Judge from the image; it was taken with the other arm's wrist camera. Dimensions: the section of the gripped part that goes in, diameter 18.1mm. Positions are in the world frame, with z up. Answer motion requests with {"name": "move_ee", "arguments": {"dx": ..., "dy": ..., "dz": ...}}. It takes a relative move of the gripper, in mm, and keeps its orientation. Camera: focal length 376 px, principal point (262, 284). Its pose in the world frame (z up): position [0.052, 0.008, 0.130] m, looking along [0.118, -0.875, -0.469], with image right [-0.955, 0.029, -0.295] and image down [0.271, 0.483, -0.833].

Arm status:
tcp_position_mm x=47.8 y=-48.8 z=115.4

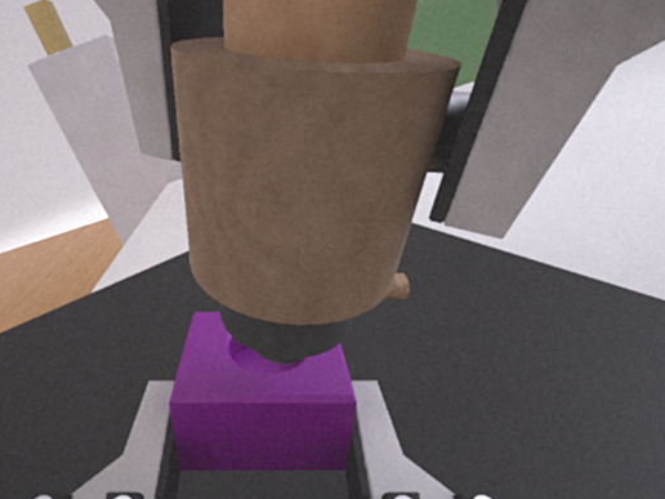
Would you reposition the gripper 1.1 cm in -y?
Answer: {"name": "move_ee", "arguments": {"dx": 0.0, "dy": -11.0, "dz": 0.0}}
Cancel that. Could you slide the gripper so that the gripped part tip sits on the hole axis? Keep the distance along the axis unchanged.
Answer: {"name": "move_ee", "arguments": {"dx": 2.2, "dy": -12.4, "dz": 0.9}}
